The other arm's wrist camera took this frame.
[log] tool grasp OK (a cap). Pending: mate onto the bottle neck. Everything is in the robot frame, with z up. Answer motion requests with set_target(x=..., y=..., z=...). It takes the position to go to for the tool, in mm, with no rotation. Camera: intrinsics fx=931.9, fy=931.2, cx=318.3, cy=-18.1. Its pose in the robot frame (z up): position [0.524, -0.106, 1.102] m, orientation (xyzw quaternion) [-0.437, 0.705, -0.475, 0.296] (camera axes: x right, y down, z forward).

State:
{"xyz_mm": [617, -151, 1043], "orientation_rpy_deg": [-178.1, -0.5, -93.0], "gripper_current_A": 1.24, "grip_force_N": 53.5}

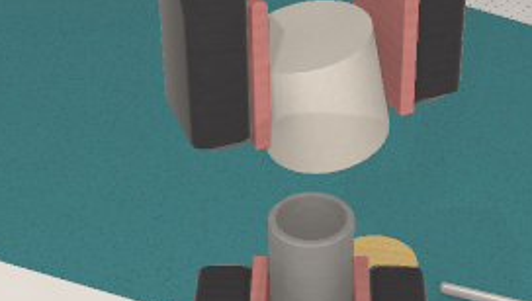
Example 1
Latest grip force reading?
53.5 N
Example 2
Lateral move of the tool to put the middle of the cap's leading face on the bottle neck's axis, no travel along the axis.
set_target(x=616, y=-148, z=1043)
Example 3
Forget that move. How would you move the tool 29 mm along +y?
set_target(x=617, y=-122, z=1043)
